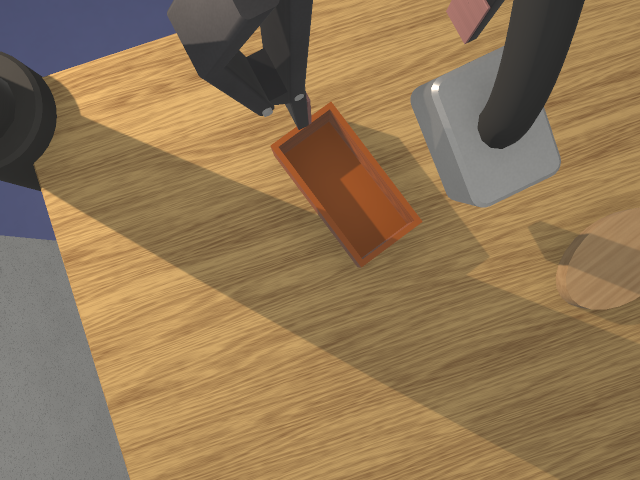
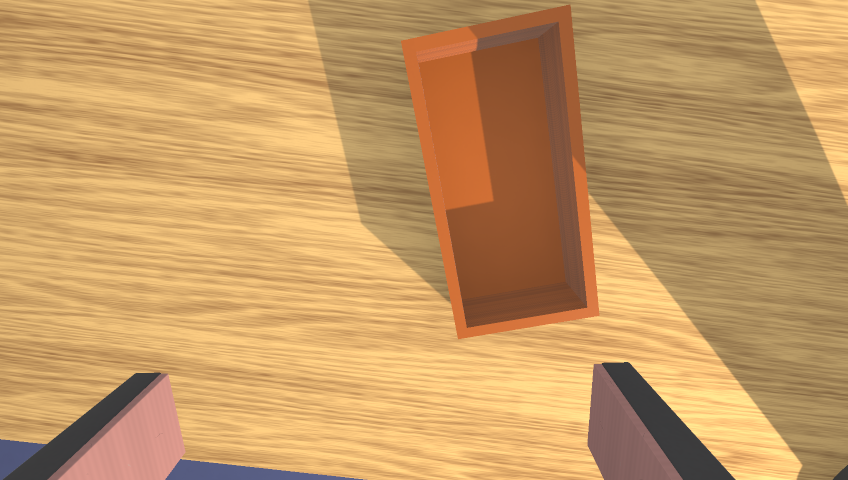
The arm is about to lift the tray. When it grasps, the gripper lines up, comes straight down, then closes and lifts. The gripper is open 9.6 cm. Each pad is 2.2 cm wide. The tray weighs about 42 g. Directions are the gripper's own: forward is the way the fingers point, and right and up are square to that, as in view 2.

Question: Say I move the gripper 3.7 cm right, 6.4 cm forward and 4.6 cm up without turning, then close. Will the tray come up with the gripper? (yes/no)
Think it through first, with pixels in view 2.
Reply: Open fingertips: (362, 178) and (641, 168)
Their height above the table: 2.3 cm
Way in: clear.
The fingers overlap it by 0.6 cm from their tips.
Width at the pads: 5.5 cm
Once gripped, the pads press on it about 10° from head-on.
Weight: about 42 g
Center of mass: (499, 182), 0.5 cm horizontally from the middle of where it's gripped
The pads can hold that.
Answer: yes
